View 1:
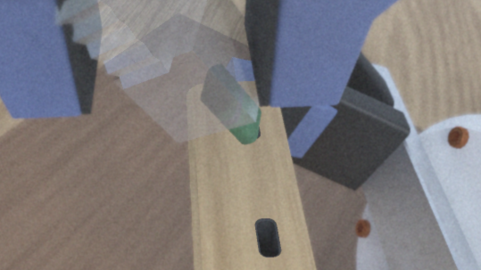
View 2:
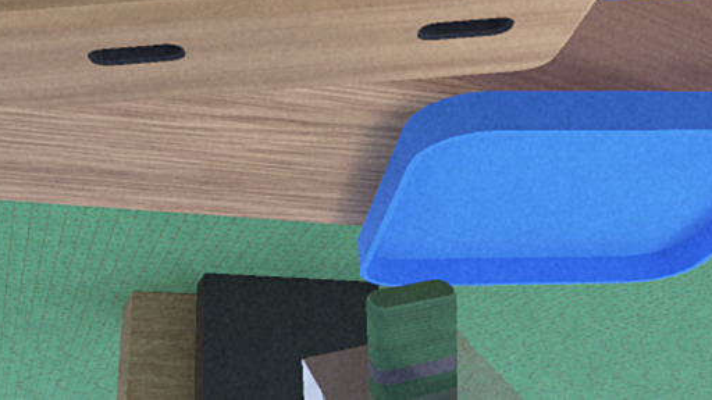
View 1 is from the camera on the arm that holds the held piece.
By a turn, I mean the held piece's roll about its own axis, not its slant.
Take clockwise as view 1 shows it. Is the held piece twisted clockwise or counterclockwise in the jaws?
clockwise

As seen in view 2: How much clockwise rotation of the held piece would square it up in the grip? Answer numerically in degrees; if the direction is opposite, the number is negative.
17

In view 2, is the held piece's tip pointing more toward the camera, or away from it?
toward

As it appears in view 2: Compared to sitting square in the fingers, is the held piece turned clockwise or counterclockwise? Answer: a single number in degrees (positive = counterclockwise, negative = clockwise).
17

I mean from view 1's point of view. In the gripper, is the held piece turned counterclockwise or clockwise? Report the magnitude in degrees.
clockwise, 17°
